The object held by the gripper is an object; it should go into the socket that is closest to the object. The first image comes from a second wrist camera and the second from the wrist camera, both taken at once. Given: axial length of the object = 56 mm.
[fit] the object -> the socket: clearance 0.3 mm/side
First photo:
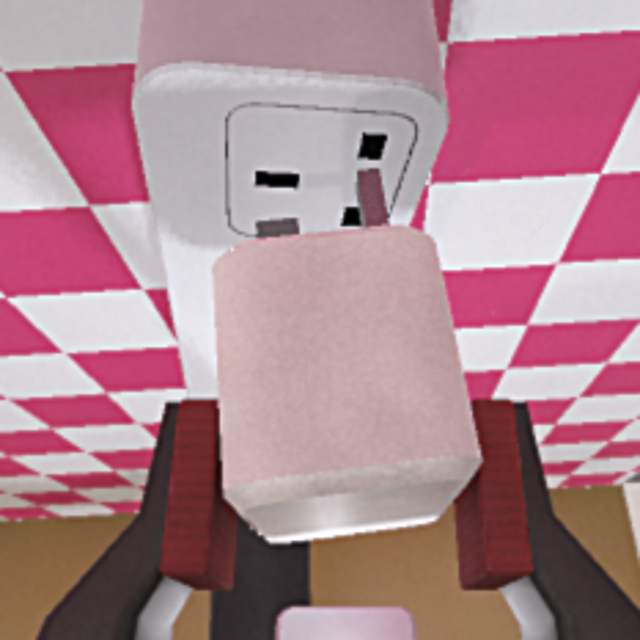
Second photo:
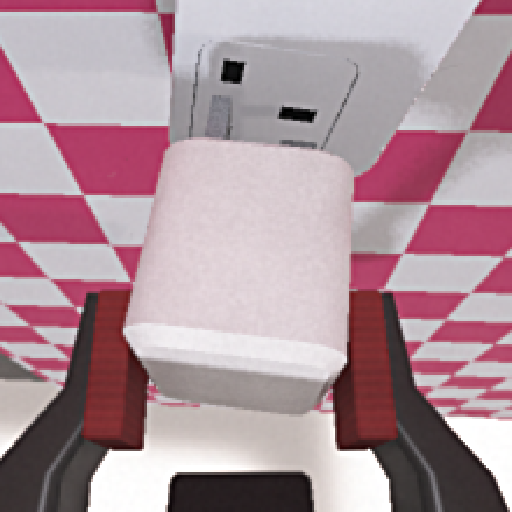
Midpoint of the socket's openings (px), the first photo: (315, 182)
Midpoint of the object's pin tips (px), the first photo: (316, 219)
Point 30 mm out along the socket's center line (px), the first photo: (320, 317)
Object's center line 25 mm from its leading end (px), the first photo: (331, 337)
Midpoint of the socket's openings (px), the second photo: (266, 110)
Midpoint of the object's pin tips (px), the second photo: (265, 141)
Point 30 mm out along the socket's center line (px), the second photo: (262, 222)
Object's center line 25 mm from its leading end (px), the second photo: (252, 237)
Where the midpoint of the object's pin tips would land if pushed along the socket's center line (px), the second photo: (266, 110)
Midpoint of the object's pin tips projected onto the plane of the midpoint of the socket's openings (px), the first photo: (315, 181)
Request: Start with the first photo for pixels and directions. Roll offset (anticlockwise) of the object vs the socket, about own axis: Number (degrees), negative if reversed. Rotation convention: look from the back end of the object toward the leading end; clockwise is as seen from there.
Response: 8
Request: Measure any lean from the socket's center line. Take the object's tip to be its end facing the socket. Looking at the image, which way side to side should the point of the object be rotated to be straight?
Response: Right
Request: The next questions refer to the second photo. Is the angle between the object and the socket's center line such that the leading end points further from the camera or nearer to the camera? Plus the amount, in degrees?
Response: 1 deg further
